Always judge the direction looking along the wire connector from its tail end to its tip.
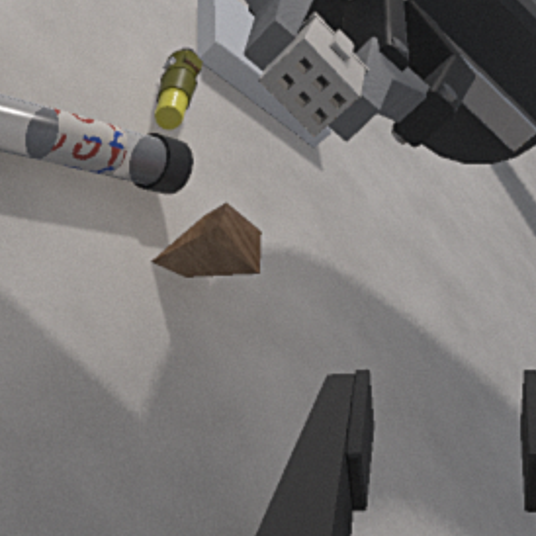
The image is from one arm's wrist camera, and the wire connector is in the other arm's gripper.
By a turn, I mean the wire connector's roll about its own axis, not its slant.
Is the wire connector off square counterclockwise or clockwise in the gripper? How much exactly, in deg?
counterclockwise, 4.6°

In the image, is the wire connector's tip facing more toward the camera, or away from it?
toward

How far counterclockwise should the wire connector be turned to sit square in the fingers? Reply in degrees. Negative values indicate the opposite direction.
-4.6
